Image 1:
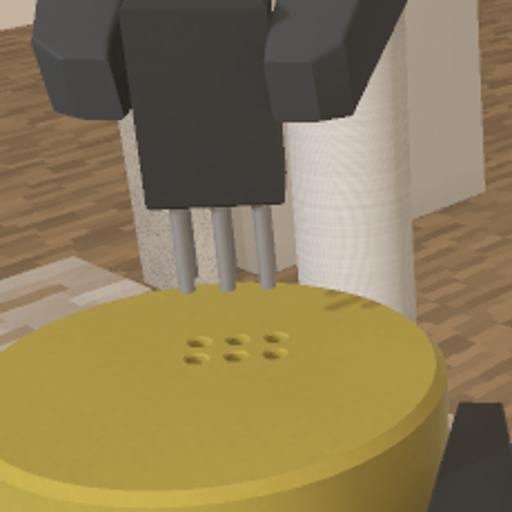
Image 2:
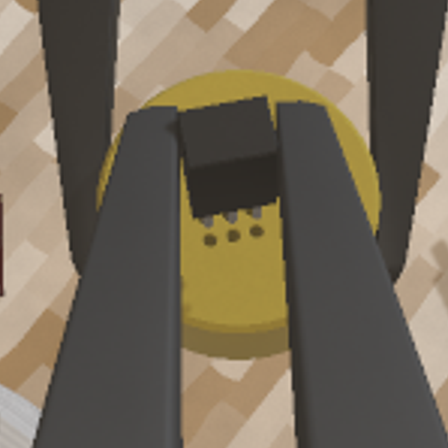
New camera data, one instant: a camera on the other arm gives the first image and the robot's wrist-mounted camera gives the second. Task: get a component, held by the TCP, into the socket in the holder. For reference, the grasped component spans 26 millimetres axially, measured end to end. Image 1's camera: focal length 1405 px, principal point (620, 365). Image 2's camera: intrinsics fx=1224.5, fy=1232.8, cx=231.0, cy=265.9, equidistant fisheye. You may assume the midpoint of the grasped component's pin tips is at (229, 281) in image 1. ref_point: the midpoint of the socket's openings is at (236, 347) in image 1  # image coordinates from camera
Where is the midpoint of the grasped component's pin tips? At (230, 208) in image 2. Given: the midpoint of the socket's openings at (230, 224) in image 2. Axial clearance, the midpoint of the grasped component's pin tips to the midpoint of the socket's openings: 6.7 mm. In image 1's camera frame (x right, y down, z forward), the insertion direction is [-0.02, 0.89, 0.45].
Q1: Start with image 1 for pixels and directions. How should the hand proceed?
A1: It's lined up and straight, so push it straight in.

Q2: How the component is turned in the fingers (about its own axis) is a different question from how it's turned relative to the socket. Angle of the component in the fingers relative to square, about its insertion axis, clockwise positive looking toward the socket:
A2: -9°
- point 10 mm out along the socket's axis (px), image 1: (225, 247)
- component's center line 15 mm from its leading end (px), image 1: (210, 120)
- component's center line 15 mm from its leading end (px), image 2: (228, 165)
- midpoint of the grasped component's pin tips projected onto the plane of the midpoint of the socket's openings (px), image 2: (230, 225)
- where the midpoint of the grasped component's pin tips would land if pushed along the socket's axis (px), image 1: (236, 347)

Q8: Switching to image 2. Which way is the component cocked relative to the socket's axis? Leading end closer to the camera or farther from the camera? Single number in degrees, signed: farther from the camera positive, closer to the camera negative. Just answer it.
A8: 0

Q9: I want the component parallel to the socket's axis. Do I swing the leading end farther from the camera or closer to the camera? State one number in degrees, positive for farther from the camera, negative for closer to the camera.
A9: 0
